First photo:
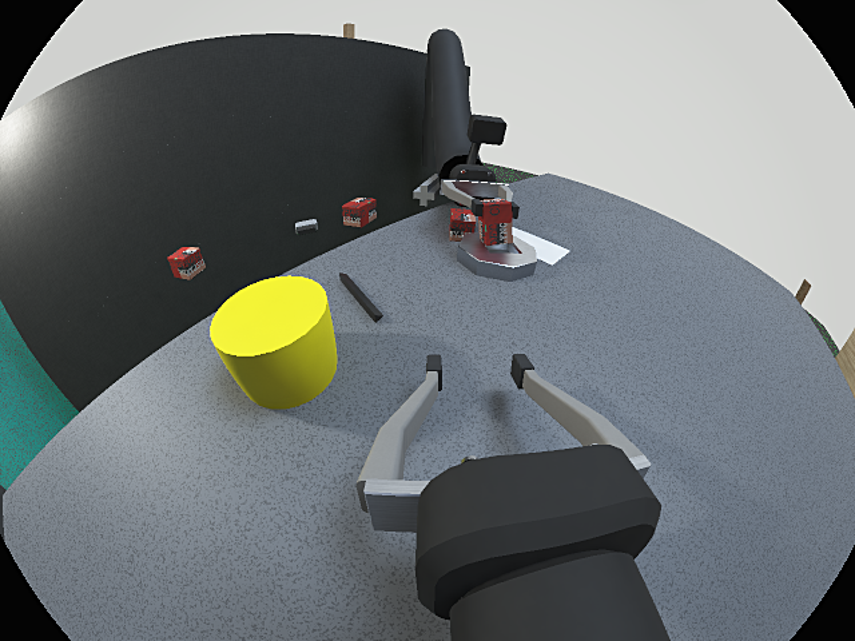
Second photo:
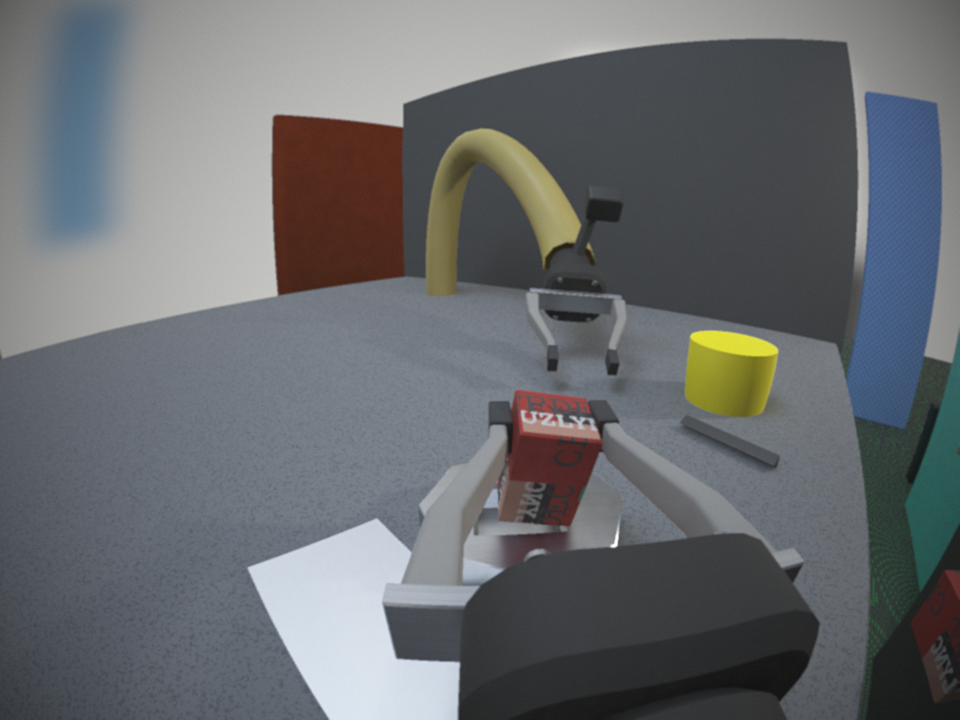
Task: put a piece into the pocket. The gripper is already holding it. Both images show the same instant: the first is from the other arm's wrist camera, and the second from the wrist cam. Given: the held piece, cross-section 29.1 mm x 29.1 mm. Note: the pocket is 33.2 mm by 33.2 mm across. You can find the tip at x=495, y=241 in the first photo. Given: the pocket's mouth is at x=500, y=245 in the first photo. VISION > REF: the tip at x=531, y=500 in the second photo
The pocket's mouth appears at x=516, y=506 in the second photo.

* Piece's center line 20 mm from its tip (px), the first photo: x=494, y=223
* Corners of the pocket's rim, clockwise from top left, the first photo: x=482, y=239, x=509, y=239, x=520, y=252, x=491, y=252
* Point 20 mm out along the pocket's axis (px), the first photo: x=503, y=228
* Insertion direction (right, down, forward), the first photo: [-0.04, 0.76, 0.65]
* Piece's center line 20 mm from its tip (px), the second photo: x=542, y=464
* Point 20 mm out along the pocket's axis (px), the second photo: x=518, y=466
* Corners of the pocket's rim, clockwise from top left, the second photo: x=476, y=486, x=547, y=483, x=562, y=528, x=478, y=532
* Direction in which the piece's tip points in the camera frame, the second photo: [-0.14, 0.88, 0.44]
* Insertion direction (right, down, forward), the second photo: [0.00, 0.95, 0.30]
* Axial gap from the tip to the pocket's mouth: 4.3 mm
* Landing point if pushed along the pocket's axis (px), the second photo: x=531, y=508
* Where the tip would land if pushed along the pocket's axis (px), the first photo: x=495, y=244
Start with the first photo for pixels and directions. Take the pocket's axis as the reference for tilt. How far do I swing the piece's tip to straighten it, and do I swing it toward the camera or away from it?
6°, away from the camera
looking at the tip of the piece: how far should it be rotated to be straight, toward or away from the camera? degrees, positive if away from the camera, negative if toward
+6°
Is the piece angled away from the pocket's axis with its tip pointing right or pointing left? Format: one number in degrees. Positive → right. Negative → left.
11
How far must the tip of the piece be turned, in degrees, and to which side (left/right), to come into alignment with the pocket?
11 degrees, left
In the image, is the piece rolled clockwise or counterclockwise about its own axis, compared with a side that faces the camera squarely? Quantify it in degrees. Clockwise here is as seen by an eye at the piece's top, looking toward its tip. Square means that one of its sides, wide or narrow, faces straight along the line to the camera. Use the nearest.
Counterclockwise, 16°
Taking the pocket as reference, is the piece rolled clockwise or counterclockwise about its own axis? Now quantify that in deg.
Clockwise, 2°
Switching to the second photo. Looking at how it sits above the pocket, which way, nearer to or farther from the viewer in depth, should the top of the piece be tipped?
Away from the viewer
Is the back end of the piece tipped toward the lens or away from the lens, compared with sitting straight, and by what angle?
Toward the lens, 8°
